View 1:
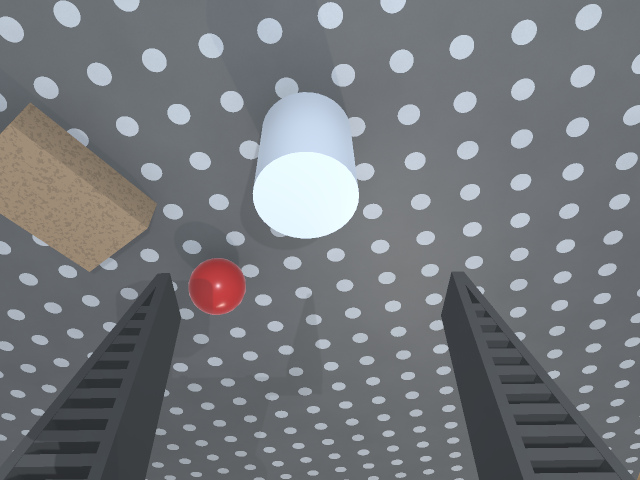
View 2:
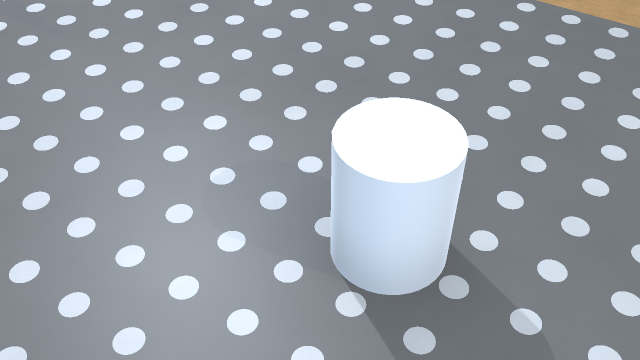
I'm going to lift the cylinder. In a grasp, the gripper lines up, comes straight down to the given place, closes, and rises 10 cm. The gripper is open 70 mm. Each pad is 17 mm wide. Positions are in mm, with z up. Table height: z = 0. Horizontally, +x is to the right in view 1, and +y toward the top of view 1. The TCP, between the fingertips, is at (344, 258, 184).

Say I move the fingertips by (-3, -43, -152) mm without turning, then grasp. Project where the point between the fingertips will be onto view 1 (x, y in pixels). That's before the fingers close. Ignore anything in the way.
(305, 146)

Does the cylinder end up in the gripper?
Yes

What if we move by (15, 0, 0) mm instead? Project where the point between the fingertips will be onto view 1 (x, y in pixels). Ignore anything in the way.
(369, 294)

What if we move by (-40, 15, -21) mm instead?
(162, 201)

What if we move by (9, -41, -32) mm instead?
(337, 309)

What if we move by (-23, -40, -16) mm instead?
(244, 344)

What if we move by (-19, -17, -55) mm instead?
(258, 218)

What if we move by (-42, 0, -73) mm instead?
(196, 150)

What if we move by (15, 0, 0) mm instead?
(367, 294)

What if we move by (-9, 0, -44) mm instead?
(284, 197)
